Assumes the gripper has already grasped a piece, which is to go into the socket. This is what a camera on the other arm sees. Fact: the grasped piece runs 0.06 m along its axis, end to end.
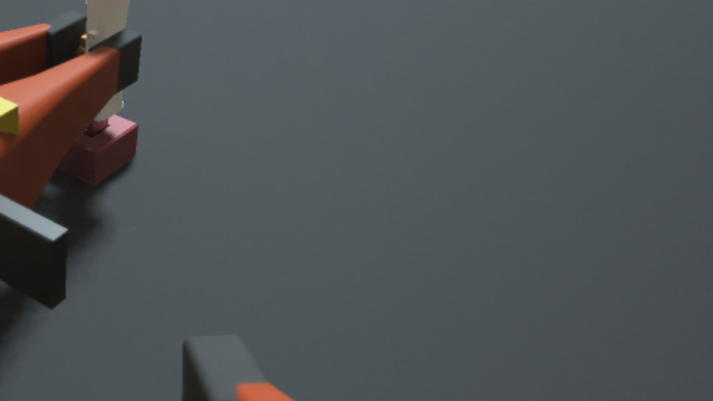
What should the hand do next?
It's lined up and straight, so slide it straight in.
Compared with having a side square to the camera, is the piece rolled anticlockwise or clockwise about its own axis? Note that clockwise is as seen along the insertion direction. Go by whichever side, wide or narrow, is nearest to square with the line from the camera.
clockwise
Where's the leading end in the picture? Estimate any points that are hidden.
[96, 129]
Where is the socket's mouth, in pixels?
[97, 129]
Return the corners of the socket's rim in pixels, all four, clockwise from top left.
[84, 133], [102, 122], [109, 125], [91, 136]
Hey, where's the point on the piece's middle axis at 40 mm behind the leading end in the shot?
[106, 23]
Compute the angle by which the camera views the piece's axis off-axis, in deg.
58.4°
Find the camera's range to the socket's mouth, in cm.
28.4 cm
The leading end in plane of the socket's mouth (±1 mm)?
yes
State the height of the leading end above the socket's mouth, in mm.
0 mm
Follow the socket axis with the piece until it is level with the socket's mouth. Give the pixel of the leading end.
[96, 129]
